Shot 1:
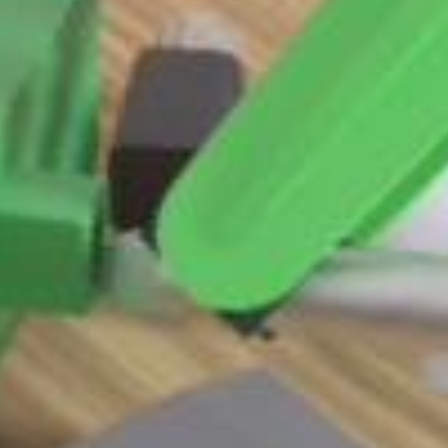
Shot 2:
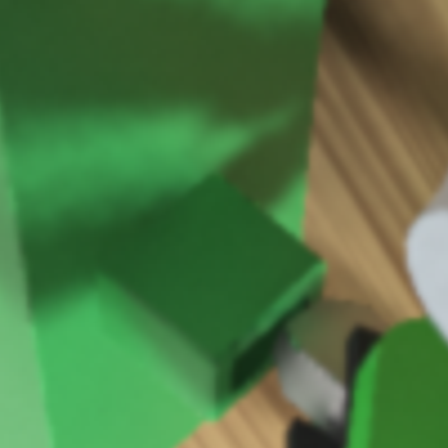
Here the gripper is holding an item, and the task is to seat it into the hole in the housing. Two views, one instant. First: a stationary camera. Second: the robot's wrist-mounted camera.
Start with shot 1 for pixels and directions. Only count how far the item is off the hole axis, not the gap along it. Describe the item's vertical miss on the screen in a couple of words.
Too far down
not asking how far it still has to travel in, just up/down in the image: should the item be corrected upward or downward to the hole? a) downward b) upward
b
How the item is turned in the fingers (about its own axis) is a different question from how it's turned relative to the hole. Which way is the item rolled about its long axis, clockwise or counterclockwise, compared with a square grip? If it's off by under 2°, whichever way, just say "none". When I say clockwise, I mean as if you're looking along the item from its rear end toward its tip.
Counterclockwise
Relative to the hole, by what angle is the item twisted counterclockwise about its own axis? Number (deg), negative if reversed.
-14
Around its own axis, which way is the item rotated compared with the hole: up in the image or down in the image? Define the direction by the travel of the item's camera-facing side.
Up
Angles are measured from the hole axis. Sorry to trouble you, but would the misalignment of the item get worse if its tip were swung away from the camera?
Yes
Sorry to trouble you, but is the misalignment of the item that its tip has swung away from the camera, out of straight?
Yes
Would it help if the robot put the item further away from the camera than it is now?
No
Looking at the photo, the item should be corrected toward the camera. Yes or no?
Yes
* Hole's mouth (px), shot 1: [98, 248]
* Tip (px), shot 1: [104, 266]
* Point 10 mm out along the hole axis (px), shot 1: [179, 258]
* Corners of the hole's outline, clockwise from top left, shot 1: [104, 203], [104, 267], [91, 293], [91, 229]
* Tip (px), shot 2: [298, 325]
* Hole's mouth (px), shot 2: [270, 344]
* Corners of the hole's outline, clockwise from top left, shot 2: [233, 360], [308, 292], [304, 330], [232, 397]
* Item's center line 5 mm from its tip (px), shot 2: [341, 363]
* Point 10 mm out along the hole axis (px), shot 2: [359, 418]
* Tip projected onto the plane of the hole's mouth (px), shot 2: [293, 320]
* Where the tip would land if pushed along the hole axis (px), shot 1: [99, 265]
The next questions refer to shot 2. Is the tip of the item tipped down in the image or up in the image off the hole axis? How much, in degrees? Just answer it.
Up, 2°
